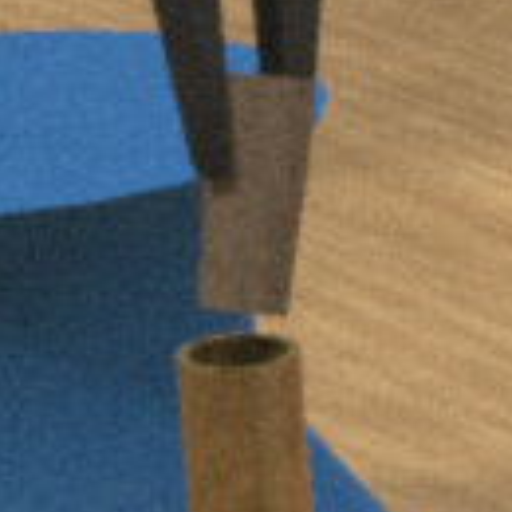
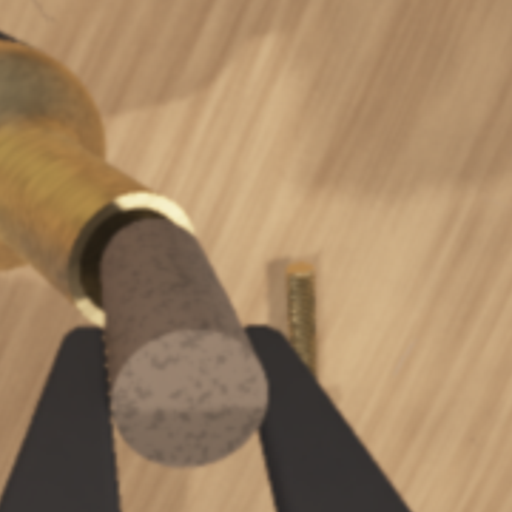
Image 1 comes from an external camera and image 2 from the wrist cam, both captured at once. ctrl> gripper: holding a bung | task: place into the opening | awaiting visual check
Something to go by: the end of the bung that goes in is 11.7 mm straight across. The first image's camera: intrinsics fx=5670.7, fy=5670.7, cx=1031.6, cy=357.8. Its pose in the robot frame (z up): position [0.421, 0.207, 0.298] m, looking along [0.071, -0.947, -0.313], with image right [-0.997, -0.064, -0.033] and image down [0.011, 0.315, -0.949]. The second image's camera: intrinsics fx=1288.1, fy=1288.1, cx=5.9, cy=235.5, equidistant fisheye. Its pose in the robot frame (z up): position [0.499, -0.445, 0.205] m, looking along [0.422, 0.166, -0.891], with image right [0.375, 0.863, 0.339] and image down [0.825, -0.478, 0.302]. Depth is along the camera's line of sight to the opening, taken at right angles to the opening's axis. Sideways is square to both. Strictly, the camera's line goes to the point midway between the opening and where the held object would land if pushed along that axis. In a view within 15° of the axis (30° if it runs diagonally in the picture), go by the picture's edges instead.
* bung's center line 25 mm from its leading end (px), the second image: [186, 386]
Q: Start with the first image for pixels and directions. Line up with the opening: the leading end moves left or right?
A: left
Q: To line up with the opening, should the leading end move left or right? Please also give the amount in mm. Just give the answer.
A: left, 0.9 mm
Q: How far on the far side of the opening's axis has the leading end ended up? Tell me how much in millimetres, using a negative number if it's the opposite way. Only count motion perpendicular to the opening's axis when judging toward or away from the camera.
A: -0.6
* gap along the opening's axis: 4.8 mm
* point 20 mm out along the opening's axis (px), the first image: [224, 186]
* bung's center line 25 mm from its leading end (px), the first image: [262, 98]
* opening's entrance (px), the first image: [237, 351]
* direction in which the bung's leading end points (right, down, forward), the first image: [-0.09, 1.00, -0.01]
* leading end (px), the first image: [242, 312]
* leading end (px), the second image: [153, 268]
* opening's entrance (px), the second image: [133, 262]
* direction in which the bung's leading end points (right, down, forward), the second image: [0.00, -0.36, 0.93]
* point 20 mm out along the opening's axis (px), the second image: [229, 335]
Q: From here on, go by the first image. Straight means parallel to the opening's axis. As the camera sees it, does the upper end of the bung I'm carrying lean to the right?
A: Yes
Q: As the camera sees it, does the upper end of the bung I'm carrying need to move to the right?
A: No
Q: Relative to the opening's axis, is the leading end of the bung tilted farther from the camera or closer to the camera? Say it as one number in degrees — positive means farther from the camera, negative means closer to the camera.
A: -17
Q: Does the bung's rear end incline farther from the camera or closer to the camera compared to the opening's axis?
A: farther
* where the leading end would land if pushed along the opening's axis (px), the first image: [245, 352]
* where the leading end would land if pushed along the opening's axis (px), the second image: [132, 252]
